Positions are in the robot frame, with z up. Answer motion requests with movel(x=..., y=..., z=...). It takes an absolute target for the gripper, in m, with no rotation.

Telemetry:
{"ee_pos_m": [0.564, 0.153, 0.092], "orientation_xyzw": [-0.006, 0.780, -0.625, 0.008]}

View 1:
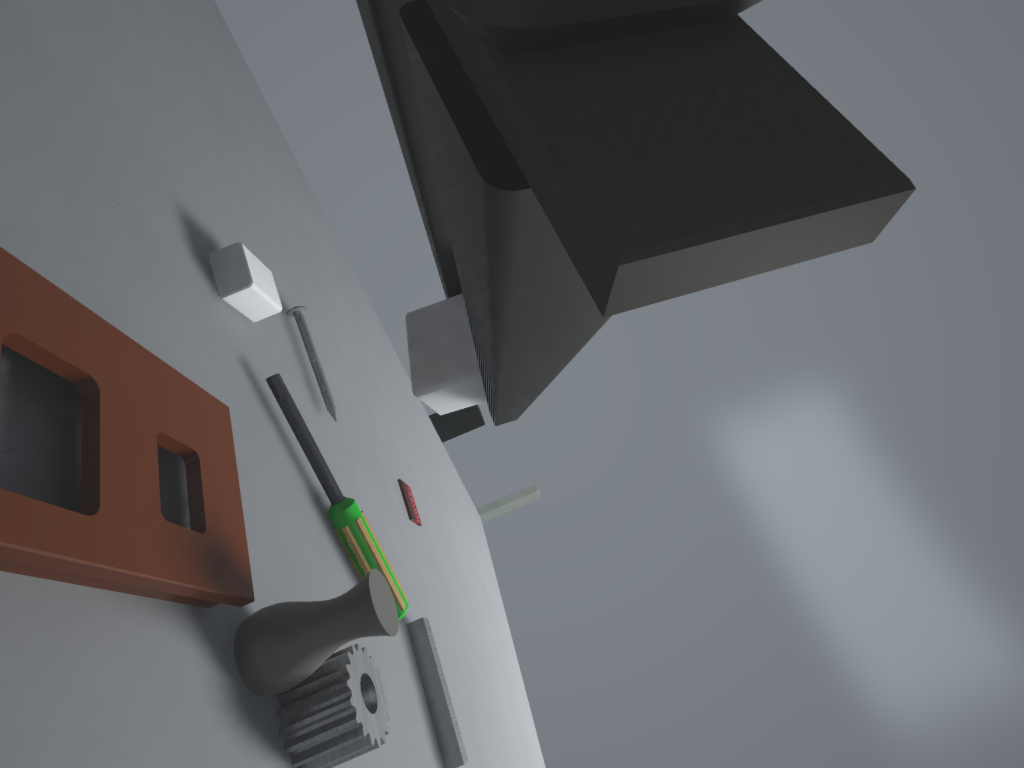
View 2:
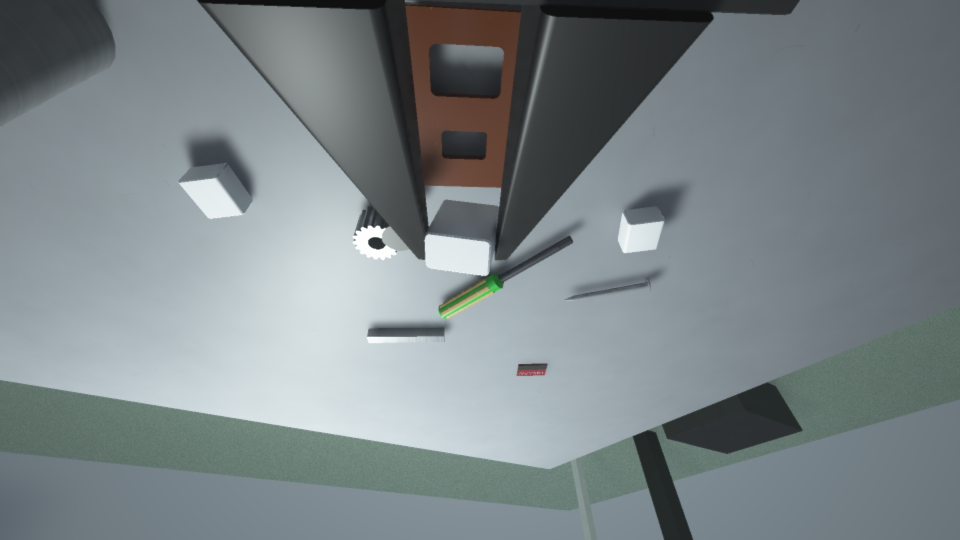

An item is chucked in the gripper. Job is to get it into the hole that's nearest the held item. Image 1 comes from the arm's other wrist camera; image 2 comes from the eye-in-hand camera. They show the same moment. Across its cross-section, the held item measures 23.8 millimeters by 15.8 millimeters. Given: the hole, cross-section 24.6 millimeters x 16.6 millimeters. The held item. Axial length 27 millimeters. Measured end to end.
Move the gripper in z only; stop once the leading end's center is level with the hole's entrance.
movel(x=0.564, y=0.153, z=0.024)
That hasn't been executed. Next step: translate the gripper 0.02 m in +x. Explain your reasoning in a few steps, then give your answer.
Now at [0.564, 0.153, 0.092]
Move by [0.020, 0.000, 0.000]
x: 0.564 + 0.020 = 0.584
y: 0.153 + 0.000 = 0.153
z: 0.092 + 0.000 = 0.092
So: movel(x=0.584, y=0.153, z=0.092)
